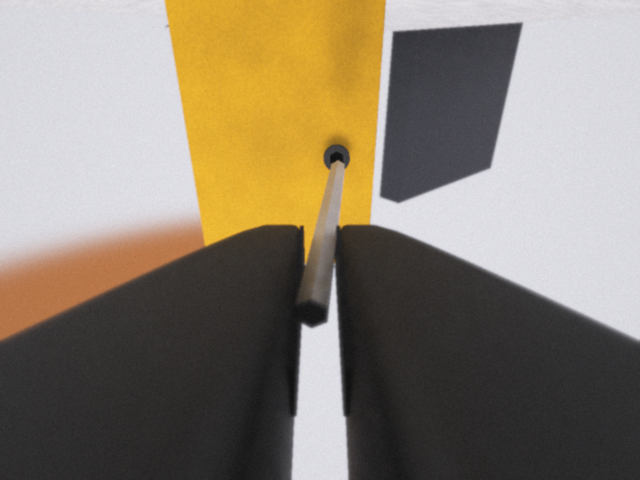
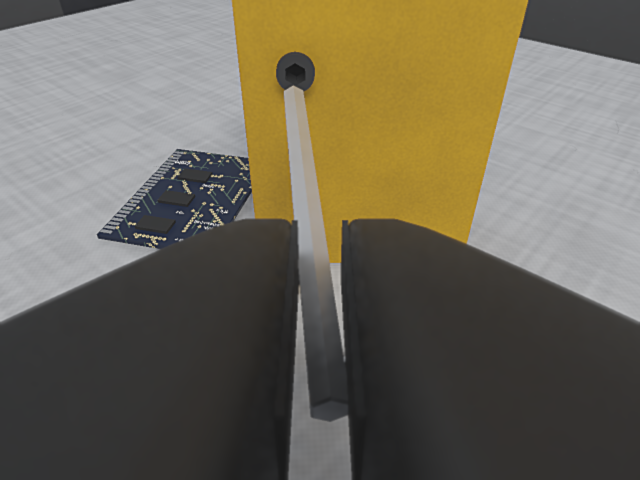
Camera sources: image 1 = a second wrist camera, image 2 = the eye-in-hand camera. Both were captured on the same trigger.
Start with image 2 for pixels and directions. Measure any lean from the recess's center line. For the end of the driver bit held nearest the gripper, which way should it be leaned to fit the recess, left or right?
left

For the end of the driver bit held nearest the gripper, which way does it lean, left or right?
right

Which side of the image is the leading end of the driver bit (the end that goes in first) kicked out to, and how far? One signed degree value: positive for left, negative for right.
5.3°
